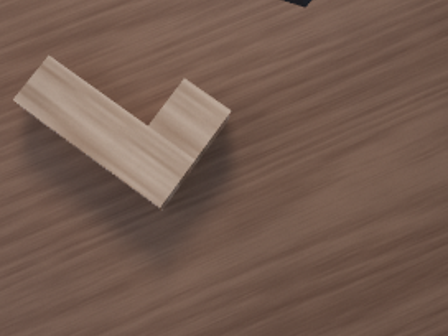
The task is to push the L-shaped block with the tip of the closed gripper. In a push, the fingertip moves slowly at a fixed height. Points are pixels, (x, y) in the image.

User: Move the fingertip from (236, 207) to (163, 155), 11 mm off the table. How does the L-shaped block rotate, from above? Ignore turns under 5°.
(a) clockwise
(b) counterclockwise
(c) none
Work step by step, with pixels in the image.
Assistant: In the image, it goes mostly left.
The center of mass is at (127, 130).
The push's line passes through the center of mass.
Pushing left, through the center of mass, slides it with almost no turn.
Answer: c
